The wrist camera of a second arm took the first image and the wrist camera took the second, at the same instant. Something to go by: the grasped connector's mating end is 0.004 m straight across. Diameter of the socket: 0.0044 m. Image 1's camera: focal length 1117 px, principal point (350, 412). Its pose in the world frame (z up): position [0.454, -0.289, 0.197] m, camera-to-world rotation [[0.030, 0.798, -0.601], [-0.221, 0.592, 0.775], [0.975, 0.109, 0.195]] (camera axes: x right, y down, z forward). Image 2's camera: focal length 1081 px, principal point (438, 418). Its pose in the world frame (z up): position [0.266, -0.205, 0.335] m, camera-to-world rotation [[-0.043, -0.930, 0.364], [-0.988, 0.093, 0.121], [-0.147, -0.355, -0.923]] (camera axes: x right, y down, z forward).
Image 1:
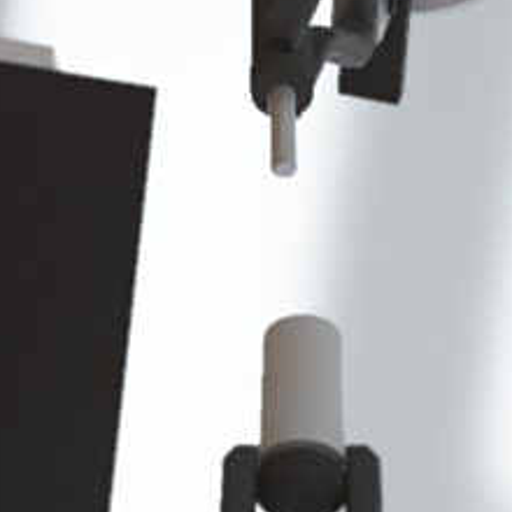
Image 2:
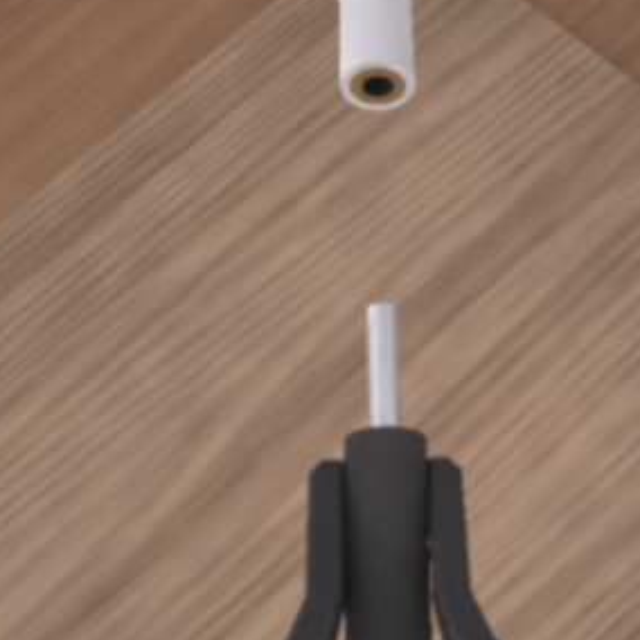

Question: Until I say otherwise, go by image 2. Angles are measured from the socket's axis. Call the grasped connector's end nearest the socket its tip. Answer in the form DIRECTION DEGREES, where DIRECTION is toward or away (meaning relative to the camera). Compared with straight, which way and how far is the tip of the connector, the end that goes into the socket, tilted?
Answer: toward 2
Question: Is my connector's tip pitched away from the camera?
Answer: No.
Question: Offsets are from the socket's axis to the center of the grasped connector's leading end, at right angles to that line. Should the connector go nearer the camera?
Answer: Yes
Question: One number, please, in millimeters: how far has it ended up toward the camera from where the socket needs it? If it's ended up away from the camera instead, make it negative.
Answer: -2.8 mm
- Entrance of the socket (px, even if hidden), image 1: (302, 340)
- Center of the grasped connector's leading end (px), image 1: (284, 170)
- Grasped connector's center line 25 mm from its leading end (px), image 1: (281, 65)
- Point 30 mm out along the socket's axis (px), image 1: (303, 180)
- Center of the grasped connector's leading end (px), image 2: (383, 305)
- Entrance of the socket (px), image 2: (377, 86)
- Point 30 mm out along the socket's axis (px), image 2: (382, 280)
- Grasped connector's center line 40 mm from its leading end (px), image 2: (388, 622)
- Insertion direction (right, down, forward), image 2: [-0.04, -0.93, 0.37]
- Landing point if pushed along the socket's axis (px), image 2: (377, 99)
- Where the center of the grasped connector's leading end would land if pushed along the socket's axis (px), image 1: (280, 340)
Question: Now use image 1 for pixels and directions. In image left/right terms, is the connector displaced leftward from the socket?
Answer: Yes
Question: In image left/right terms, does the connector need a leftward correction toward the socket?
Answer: No
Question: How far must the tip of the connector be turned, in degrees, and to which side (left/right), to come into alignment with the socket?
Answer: 2 degrees, left
